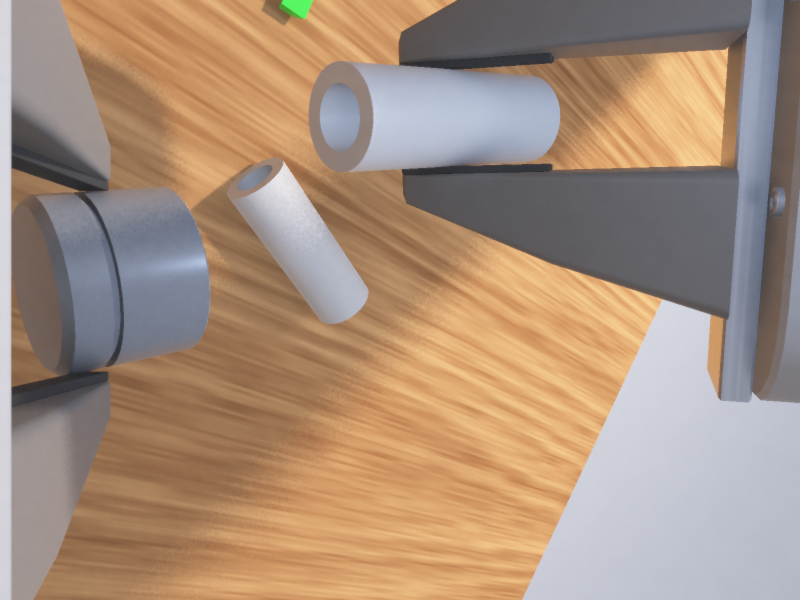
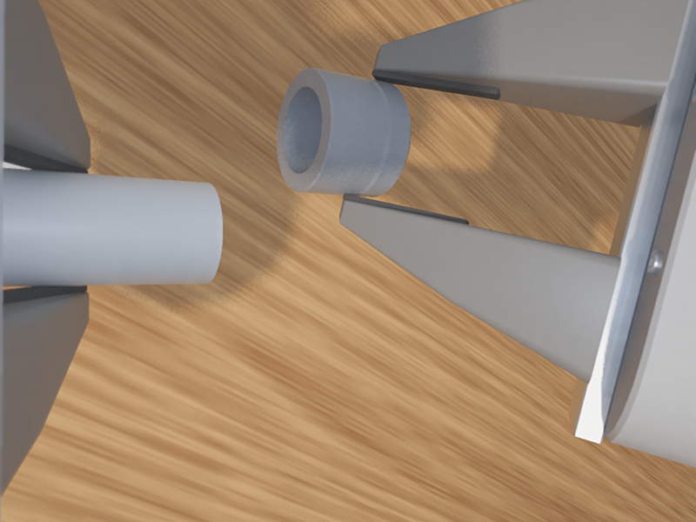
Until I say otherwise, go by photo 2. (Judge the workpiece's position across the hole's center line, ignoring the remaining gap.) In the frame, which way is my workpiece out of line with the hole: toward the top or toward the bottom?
bottom
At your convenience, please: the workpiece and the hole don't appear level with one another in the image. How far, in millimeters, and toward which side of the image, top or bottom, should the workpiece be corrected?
Toward the top, 25 mm
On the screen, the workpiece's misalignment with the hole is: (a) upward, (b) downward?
(b) downward
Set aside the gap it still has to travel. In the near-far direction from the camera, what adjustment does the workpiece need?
Move it farther from the camera.
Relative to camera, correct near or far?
Far
